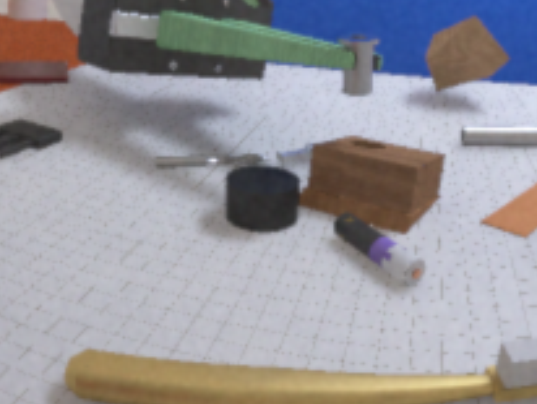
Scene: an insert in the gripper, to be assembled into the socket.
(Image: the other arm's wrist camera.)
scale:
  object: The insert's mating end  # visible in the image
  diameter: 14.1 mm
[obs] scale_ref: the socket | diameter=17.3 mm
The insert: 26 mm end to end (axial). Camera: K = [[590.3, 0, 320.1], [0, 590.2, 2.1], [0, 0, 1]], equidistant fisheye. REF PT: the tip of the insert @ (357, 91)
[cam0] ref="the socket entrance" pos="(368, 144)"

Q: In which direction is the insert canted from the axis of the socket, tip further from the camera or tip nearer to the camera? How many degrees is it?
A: Further, 12°
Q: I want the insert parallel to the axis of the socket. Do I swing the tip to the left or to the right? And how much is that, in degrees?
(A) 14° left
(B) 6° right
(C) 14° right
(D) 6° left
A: D
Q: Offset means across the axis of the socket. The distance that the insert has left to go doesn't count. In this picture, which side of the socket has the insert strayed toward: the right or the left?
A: It has strayed toward the left.
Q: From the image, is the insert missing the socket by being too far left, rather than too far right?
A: Yes
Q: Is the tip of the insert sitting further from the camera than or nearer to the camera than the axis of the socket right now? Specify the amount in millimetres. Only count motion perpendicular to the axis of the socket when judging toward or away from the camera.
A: Can't tell exactly from this view: somewhere between 17.0 mm nearer and 11.0 mm further. A closer look or another angle would help.
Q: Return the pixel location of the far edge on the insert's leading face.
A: (357, 87)
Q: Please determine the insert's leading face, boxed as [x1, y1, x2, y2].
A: [342, 87, 372, 96]
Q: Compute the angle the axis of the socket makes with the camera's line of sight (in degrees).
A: 79°
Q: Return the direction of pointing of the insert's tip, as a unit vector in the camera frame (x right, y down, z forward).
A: [-0.01, 0.99, 0.15]
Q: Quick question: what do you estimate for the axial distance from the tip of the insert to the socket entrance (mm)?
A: 24.2 mm
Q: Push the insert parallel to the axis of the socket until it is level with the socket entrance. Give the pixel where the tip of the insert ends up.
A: (350, 142)
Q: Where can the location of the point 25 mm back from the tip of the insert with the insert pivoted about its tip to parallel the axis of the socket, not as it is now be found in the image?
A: (364, 38)
